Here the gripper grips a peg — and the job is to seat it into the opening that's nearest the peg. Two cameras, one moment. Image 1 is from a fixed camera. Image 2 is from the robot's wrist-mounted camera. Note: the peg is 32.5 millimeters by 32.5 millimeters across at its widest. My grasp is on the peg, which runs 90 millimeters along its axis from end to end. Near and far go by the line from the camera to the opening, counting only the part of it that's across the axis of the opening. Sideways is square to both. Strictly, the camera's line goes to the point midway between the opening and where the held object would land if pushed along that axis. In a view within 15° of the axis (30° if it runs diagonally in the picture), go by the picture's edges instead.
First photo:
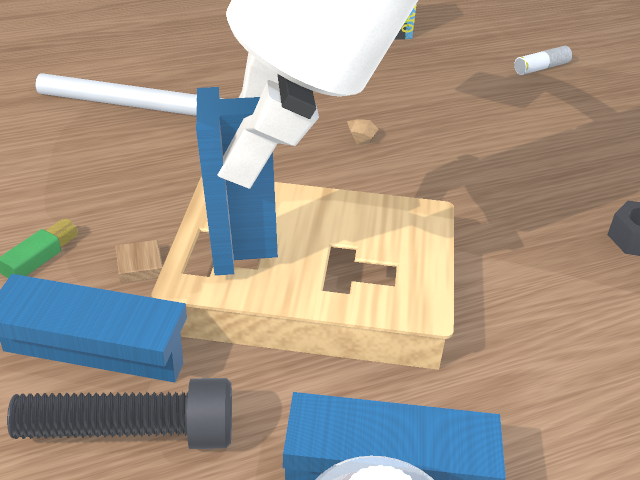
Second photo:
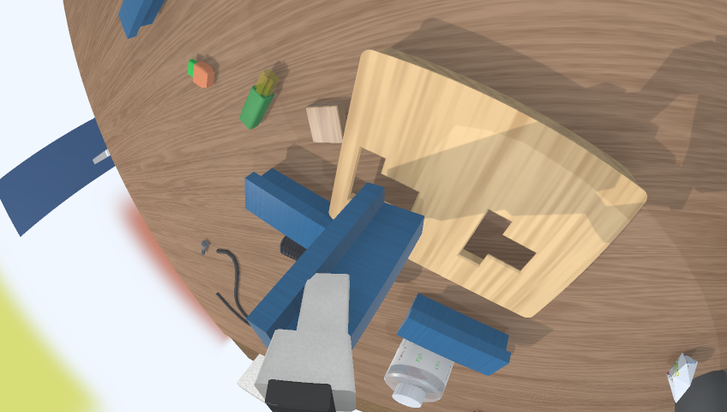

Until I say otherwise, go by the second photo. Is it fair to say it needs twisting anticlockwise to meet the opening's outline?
No
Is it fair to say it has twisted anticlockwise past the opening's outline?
Yes
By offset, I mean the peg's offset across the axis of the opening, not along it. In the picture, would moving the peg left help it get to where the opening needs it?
Yes
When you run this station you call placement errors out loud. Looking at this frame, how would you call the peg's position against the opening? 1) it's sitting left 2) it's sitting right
2
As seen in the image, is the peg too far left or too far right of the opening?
Too far right
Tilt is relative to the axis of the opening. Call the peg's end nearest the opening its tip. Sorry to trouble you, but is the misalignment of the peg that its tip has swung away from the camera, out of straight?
No
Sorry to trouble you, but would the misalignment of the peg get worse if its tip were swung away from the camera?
No
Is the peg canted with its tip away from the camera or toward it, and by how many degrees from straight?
Tip toward the camera, 5°
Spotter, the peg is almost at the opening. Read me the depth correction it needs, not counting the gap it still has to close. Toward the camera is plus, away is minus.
+2.7 mm
